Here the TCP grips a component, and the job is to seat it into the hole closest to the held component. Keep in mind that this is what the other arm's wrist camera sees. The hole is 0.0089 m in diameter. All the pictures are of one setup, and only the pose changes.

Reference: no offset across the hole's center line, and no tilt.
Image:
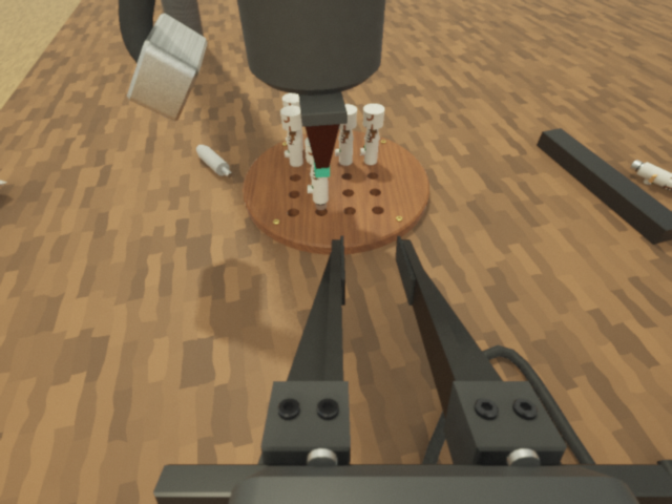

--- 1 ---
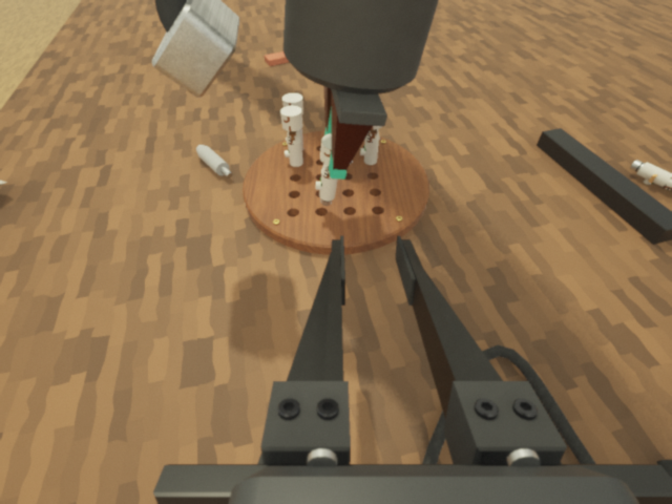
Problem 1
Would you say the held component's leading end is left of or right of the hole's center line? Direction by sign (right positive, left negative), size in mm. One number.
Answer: 3.7
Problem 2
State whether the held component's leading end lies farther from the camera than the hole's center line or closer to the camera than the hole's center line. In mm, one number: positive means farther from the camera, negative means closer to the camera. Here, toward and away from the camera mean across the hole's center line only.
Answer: 0.4
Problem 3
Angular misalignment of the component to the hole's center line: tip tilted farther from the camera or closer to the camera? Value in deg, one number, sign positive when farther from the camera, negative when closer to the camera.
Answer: 7

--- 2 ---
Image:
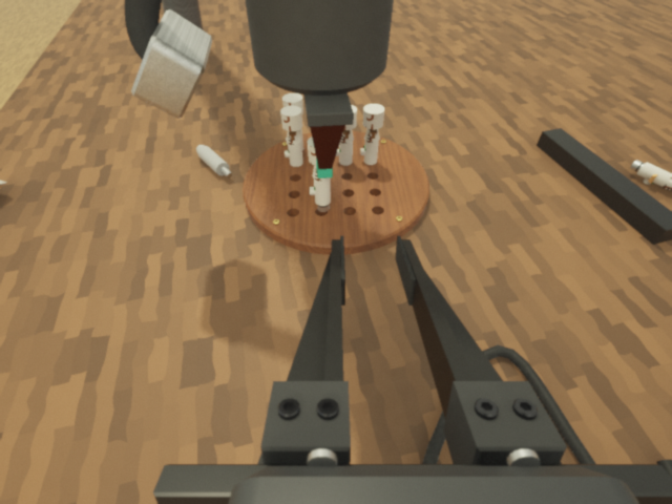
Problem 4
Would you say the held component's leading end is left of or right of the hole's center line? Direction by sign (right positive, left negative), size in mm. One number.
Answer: 1.5
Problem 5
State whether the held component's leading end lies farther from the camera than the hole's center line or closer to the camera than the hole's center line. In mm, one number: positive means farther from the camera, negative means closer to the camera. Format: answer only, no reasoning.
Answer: -2.4
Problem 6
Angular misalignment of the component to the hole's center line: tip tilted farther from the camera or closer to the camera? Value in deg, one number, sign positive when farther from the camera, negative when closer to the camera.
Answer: -2

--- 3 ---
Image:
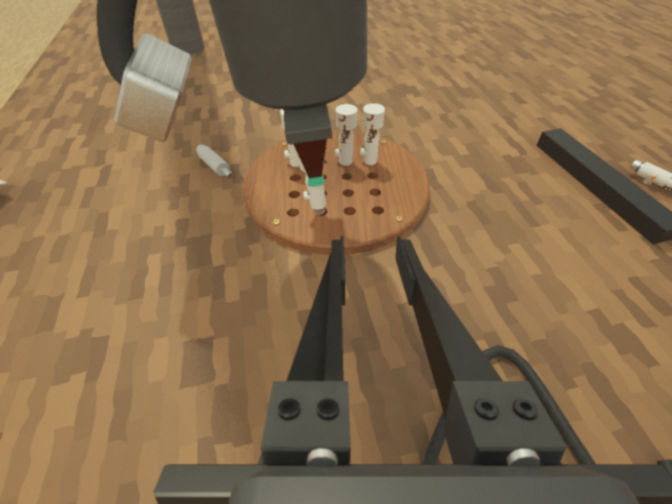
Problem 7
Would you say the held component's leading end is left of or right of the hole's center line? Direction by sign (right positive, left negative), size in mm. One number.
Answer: -1.5
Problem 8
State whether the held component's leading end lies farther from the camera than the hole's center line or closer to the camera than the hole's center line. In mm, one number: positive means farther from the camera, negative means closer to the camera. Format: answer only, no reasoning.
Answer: -3.2
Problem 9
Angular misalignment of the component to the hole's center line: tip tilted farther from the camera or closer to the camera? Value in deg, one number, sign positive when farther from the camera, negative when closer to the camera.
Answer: 2

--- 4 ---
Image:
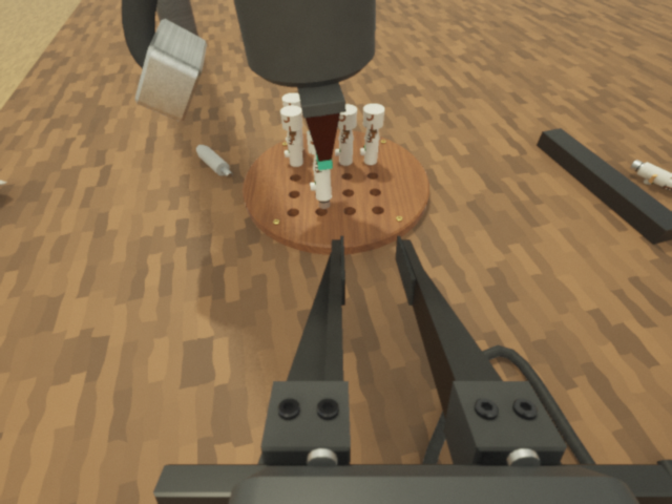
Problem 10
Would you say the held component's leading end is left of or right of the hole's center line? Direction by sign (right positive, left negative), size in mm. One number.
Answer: 2.4
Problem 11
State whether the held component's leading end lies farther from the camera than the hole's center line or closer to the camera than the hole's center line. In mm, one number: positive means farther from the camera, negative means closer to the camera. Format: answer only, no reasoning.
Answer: -0.8
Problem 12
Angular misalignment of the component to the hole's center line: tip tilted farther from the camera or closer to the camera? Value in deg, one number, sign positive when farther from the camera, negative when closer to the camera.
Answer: -14

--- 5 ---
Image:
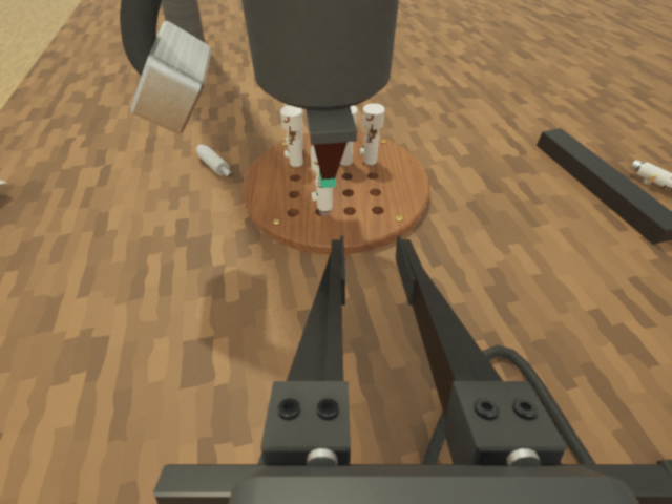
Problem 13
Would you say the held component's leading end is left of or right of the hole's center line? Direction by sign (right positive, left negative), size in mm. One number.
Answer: 2.7
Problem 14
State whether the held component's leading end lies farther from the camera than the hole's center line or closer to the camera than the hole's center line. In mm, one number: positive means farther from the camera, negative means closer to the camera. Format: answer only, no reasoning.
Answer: -5.2
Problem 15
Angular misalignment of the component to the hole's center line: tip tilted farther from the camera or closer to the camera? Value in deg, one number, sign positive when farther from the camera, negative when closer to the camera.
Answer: 3

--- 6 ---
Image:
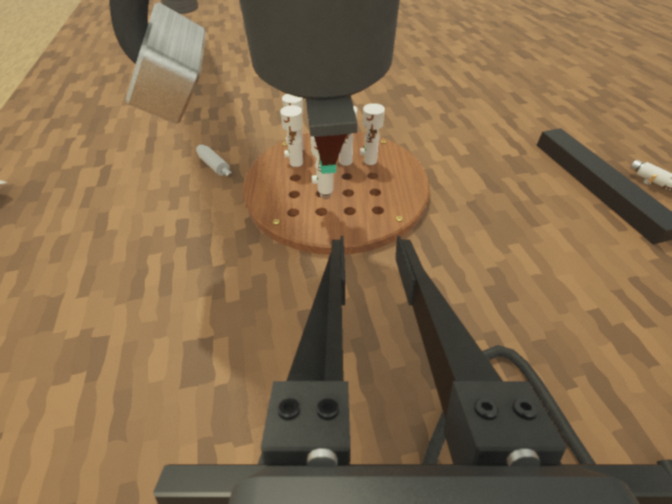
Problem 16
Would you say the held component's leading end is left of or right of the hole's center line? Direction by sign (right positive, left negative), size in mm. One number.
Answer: 3.7
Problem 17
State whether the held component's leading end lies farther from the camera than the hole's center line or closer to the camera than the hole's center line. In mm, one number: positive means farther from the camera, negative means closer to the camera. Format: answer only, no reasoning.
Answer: 2.9
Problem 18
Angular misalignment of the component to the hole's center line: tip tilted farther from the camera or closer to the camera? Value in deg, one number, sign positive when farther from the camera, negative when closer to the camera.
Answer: 8

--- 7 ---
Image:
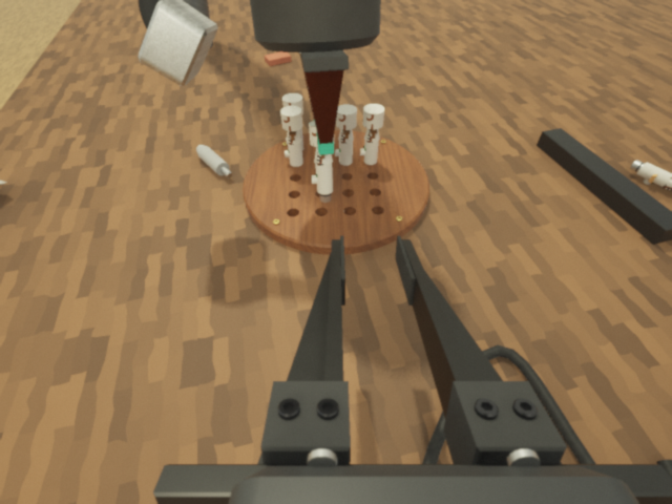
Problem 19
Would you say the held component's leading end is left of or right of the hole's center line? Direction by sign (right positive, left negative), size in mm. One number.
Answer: 3.4
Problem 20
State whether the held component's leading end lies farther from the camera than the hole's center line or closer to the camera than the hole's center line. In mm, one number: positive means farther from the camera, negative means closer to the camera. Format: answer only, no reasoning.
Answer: -1.1
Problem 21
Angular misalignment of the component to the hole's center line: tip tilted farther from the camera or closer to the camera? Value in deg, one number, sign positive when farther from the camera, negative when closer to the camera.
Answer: -14
